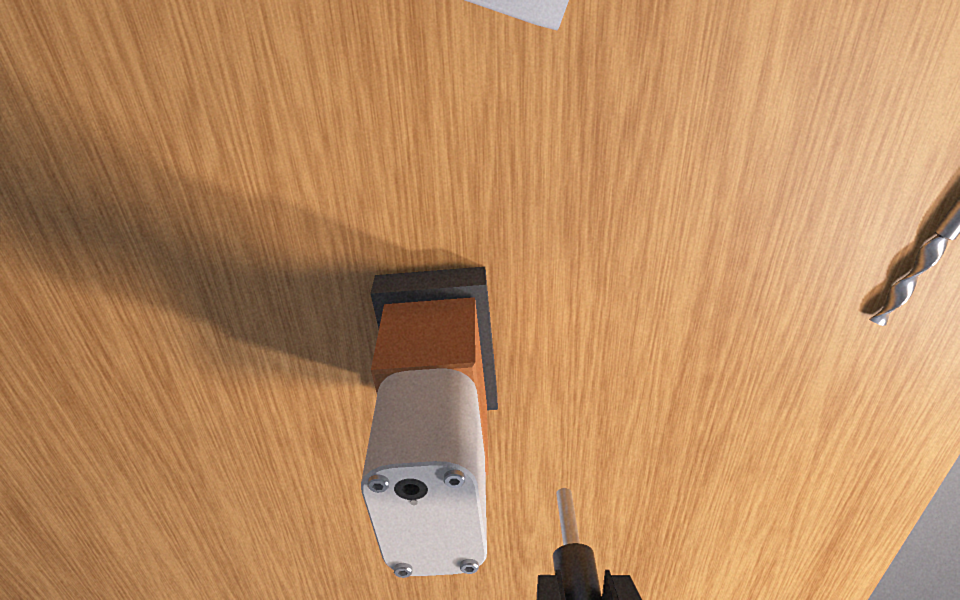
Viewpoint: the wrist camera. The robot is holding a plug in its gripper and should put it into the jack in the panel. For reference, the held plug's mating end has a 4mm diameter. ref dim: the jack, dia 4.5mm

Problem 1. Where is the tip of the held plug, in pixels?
(563, 491)

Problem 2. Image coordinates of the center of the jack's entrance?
(411, 489)

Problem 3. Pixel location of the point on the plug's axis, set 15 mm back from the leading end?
(571, 543)

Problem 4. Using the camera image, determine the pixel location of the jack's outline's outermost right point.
(419, 489)

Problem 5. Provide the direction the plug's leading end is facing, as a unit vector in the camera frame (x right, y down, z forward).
[-0.01, -0.58, 0.82]

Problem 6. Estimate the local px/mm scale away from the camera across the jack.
2.5

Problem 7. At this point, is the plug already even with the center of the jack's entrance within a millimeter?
yes

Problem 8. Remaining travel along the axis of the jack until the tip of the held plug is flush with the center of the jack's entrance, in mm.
0.2 mm

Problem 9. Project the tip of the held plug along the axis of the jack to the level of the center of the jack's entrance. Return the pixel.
(563, 490)

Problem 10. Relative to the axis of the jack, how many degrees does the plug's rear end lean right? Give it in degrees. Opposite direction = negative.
0

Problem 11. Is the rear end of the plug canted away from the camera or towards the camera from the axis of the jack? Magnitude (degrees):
0°

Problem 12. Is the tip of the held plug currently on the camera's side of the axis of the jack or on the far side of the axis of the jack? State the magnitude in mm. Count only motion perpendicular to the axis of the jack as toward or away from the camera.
1.9 mm to the far side

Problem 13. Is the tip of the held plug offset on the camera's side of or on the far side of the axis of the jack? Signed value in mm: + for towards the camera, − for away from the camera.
-1.9
